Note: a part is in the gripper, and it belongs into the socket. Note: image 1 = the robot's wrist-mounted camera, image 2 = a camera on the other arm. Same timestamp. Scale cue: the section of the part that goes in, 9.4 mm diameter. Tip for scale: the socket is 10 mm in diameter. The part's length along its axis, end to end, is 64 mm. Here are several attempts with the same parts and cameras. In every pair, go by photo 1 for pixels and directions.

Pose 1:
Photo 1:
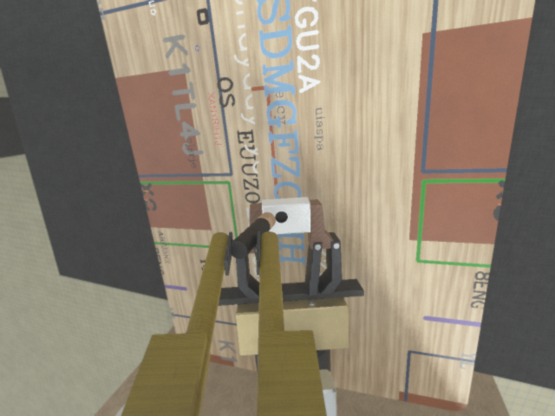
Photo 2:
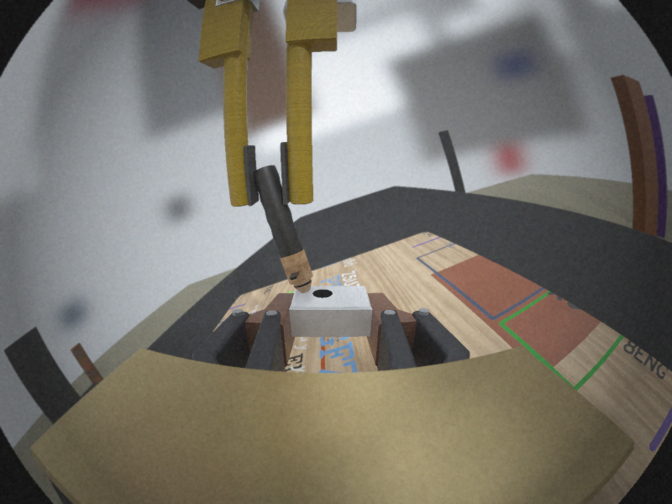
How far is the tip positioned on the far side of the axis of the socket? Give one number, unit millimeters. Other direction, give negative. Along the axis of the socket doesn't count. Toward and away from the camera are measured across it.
-1.0
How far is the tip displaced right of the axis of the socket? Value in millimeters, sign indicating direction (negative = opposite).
-8.6
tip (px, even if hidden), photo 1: (270, 217)

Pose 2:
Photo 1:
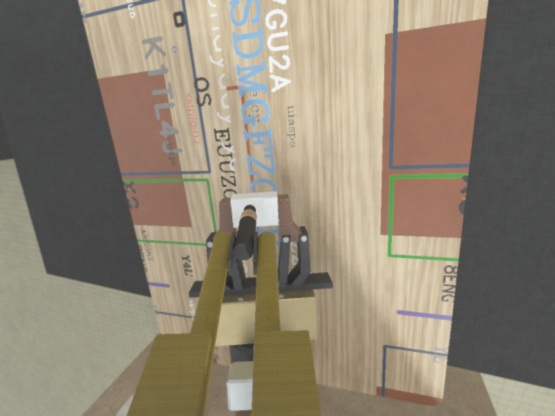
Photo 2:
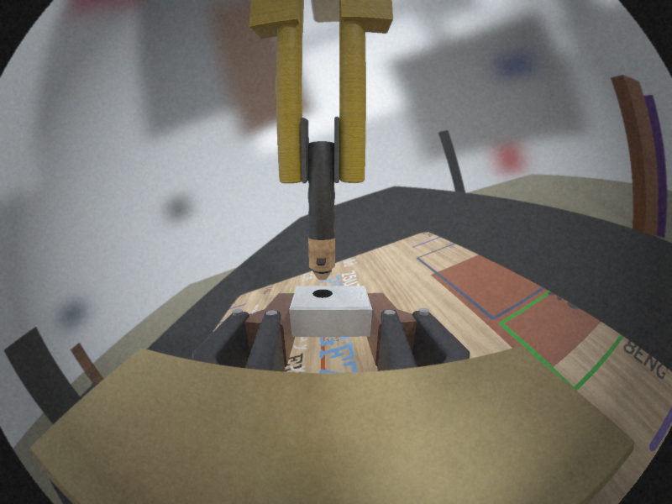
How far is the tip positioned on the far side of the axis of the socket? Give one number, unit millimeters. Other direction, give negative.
0.0
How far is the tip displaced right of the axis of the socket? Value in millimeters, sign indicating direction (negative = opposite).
0.0
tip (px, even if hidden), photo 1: (249, 214)

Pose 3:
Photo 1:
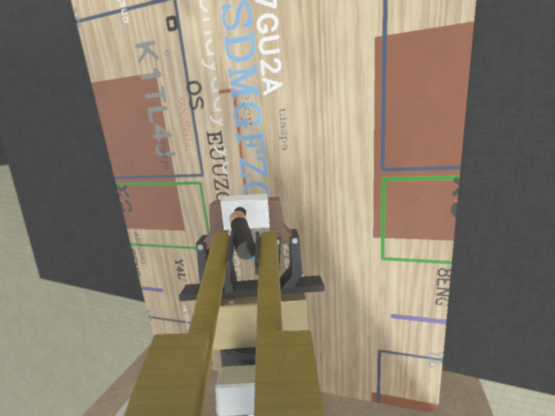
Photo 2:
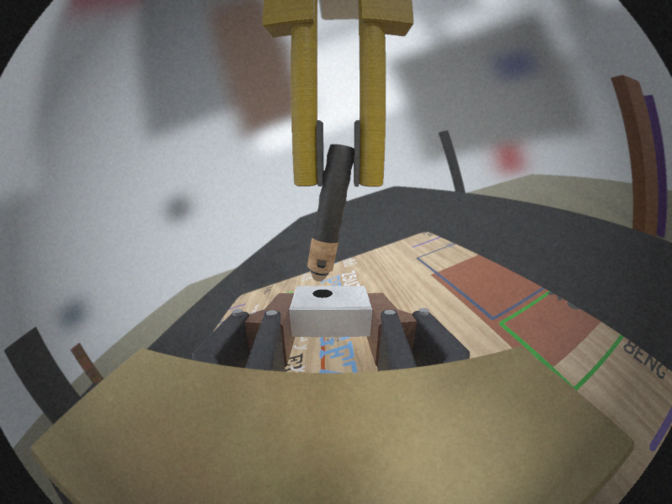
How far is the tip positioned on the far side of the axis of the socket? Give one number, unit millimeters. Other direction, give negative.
0.7
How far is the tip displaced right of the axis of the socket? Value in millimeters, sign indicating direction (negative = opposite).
-2.0
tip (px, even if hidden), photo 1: (236, 215)
